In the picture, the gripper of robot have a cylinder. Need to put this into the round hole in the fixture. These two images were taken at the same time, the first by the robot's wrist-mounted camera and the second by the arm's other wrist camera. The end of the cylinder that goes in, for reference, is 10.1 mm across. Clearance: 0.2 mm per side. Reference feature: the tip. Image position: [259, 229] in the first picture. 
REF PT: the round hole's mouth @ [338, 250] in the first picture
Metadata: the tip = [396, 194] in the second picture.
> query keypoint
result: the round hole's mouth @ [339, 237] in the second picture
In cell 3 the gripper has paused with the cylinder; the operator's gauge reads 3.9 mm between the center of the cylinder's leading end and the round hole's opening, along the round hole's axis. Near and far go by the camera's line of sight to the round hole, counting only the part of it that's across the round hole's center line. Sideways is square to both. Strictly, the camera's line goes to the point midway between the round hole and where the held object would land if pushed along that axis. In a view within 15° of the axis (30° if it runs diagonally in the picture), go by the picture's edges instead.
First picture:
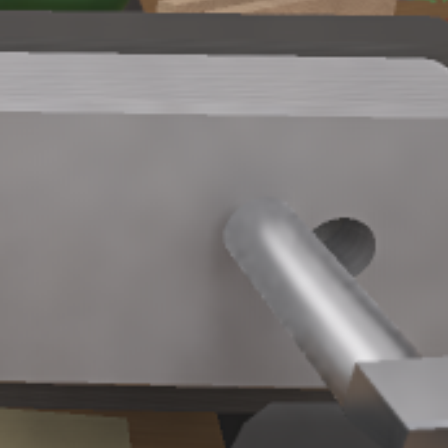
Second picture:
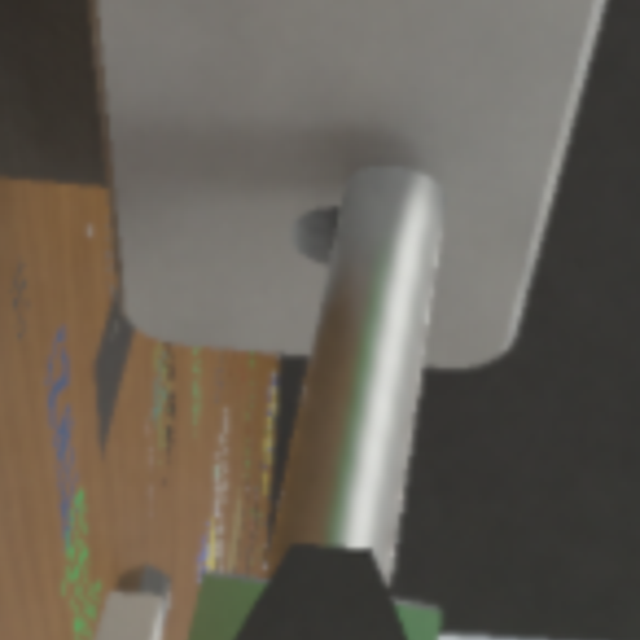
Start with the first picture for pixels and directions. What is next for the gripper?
Swing the cylinder's rear end 3° to the left and 9° nearer to the camera, pivoting on its tip. Shift the cylinder 6.8 mm to the right and 12.3 mm further from the camera. Then guide it straight in.

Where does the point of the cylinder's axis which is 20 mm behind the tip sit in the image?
[327, 313]

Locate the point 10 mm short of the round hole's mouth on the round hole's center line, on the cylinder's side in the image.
[365, 284]

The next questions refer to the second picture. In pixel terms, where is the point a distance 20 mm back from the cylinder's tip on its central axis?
[361, 386]

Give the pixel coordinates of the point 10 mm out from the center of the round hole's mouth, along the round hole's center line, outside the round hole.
[331, 317]

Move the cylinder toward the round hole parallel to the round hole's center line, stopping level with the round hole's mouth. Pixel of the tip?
[398, 163]

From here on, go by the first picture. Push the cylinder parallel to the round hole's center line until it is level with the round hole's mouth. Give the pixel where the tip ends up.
[251, 217]
